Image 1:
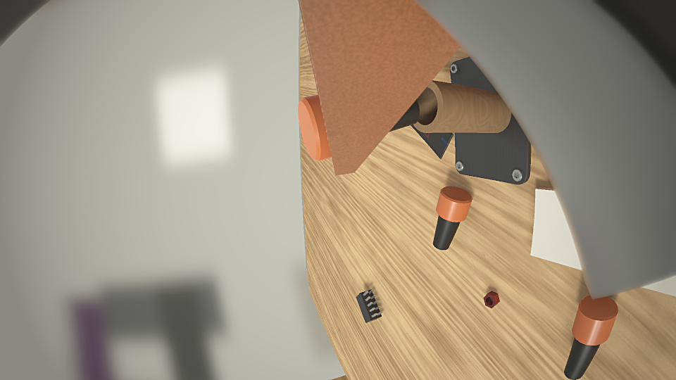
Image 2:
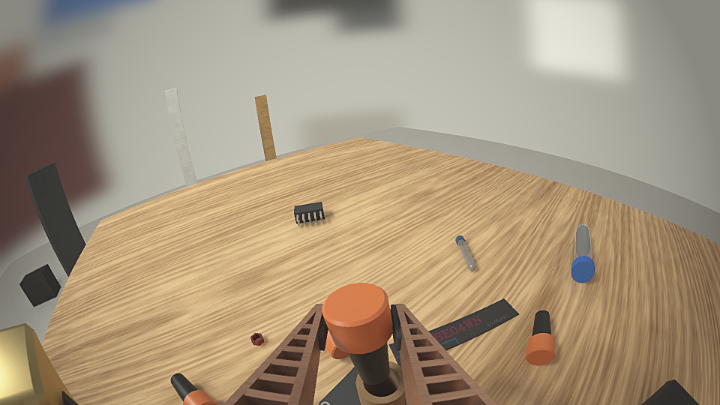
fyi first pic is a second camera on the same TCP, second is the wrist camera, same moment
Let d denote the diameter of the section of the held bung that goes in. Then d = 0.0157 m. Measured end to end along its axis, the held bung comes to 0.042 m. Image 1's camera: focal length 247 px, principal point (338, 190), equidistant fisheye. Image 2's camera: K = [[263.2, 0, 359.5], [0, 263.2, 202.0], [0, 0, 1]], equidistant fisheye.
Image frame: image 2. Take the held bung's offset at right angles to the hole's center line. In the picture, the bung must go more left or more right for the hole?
More right
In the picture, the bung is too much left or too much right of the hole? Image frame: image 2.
Too much left
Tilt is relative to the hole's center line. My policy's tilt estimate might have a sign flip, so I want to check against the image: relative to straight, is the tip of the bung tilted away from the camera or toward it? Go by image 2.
The tip is tilted toward the camera.
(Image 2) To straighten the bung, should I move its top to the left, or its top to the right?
Top to the right
